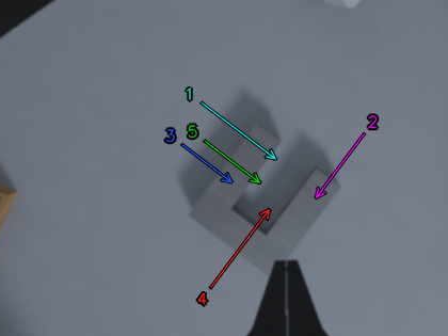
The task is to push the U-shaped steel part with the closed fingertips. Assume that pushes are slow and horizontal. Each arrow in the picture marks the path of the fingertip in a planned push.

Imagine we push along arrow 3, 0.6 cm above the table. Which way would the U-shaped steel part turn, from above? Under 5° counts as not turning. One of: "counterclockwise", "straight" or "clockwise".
straight
